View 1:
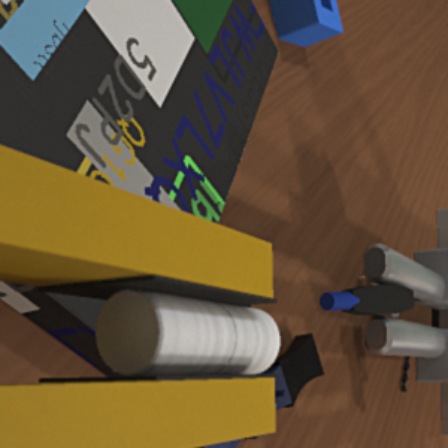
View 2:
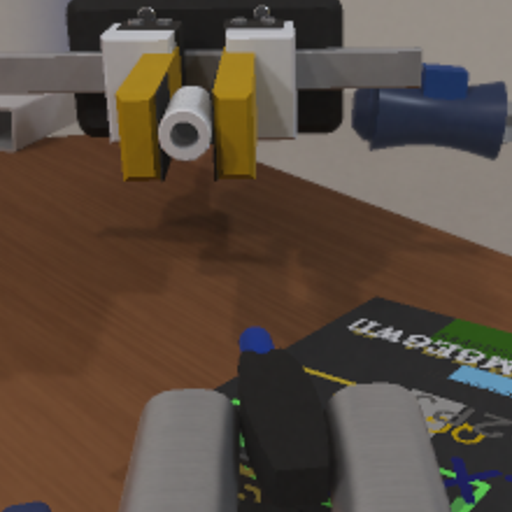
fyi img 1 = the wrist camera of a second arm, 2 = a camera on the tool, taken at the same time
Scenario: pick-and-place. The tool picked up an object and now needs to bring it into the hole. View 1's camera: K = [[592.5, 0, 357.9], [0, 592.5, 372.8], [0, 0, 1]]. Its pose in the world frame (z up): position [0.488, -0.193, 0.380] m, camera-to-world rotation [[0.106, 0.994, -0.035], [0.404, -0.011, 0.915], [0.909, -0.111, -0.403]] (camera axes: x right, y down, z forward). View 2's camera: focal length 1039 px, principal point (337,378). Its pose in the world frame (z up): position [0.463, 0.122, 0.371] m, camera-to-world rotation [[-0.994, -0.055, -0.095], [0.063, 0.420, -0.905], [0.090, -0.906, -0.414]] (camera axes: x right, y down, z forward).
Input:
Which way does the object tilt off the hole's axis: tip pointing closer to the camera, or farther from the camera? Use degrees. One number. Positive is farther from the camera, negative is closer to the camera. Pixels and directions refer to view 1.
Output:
5
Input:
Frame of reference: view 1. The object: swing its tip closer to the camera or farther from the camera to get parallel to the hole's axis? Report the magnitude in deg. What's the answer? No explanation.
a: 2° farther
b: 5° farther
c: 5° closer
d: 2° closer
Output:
c
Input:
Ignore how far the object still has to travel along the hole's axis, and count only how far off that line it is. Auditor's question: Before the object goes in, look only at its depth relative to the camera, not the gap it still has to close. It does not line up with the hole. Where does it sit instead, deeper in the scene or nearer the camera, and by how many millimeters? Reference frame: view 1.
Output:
Deeper in the scene, 21.7 mm
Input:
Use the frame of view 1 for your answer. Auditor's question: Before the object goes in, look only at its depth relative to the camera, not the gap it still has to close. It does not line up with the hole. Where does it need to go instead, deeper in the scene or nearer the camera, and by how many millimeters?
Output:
Nearer the camera, 21.7 mm
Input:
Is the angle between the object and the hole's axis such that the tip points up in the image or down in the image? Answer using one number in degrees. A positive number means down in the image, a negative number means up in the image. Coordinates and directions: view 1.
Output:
7
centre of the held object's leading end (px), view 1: (326,301)
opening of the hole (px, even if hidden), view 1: (252,341)
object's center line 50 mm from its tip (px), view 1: (399,299)
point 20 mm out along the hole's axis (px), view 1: (307,345)
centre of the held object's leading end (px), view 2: (255,341)
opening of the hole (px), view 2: (184,136)
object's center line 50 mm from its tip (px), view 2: (294,460)
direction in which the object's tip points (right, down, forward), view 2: [-0.17, -0.32, 0.93]
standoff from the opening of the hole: 68.8 mm
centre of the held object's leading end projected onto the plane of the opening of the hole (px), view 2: (257,219)
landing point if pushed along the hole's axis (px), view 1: (163,263)
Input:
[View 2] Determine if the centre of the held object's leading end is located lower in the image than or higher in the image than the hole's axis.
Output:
lower
